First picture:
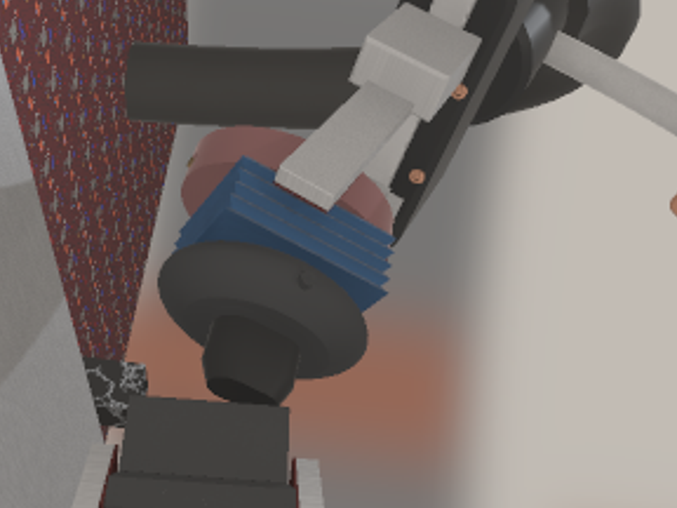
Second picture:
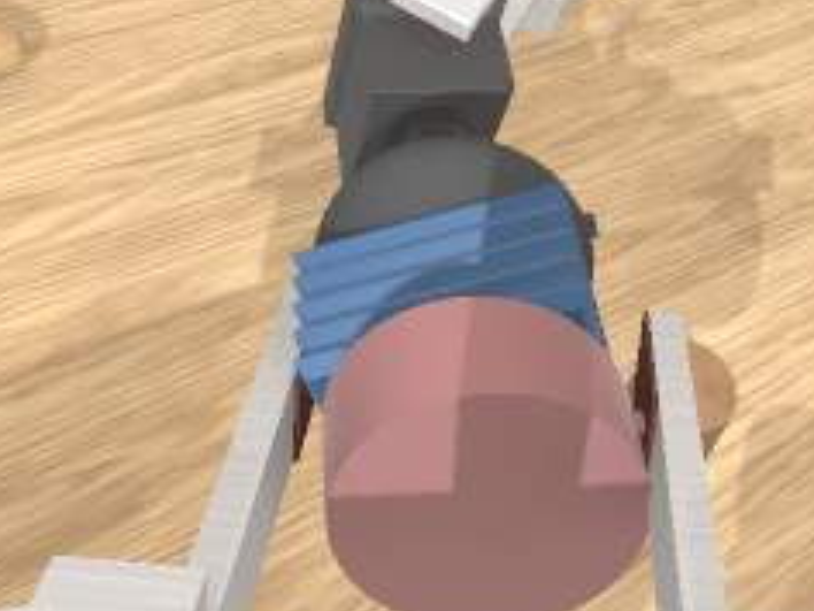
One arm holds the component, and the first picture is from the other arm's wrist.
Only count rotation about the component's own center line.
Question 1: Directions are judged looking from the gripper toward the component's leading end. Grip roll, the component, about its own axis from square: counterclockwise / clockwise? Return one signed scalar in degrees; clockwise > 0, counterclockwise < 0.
-15

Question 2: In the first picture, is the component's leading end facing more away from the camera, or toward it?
toward

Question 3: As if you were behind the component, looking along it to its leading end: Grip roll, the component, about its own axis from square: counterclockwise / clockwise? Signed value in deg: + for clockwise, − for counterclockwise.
-15

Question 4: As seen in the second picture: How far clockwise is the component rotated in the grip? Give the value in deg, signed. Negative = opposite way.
-15
